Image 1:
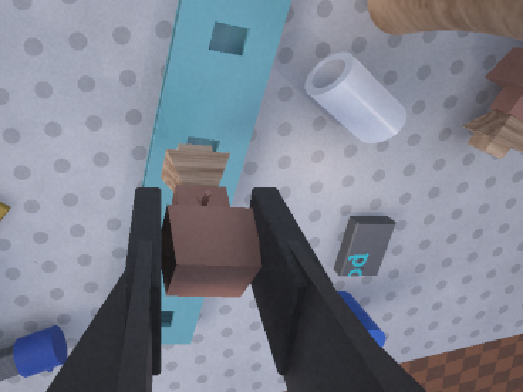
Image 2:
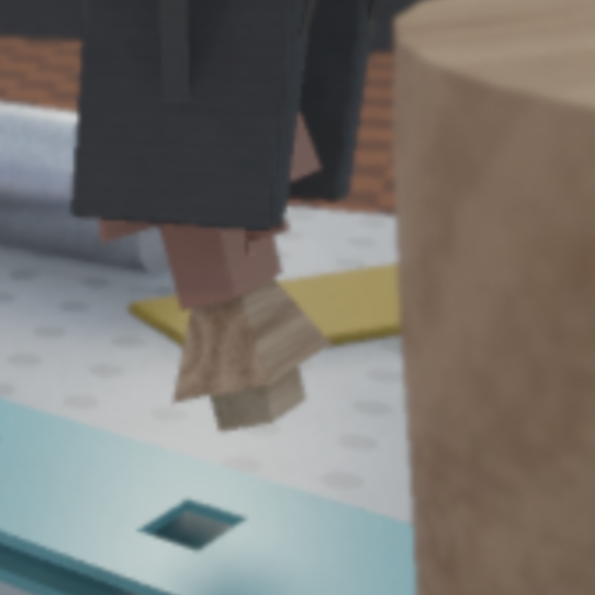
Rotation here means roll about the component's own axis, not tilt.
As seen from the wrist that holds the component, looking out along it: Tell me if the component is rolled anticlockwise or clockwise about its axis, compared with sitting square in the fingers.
clockwise
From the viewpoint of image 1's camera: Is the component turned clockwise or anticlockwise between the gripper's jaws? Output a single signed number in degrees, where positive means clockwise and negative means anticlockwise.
7
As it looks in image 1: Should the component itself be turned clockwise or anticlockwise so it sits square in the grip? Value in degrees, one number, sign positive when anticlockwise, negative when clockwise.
7
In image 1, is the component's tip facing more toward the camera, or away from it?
away
